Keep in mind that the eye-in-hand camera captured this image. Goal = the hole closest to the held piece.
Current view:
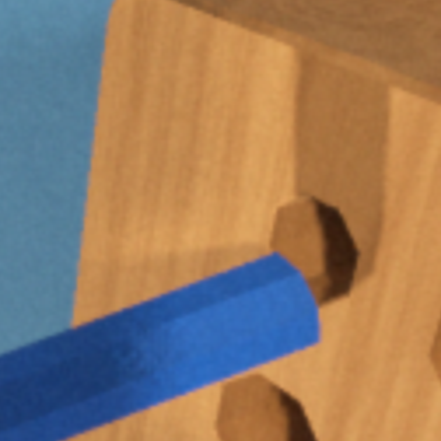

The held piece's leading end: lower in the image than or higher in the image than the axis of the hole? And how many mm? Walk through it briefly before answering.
Tip at (289, 300), hole at (309, 250)
Gap along the axis ≈ 4.9 mm
Pushed straight in, it lands at (324, 289)
Its miss has a component of 42.3 px down in the image
Scale that way ≈ 9.95 px/mm
Offset = 42.3 / 9.95 = 4.3 mm
Answer: lower, 4.3 mm
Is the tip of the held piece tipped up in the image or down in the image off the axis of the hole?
up
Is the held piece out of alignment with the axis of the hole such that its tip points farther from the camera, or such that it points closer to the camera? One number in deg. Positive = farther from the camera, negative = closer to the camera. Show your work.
If it were straight, the held piece would be seen about 47° from end-on
It's seen about 65° from end-on
Its rear end leans 65 - 47 = 18° farther from the camera, so its tip points closer to the camera
Answer: -18
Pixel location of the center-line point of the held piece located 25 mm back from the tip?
(60, 387)
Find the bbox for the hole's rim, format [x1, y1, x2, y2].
[267, 196, 354, 303]
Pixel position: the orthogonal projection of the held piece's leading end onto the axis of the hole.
(274, 260)
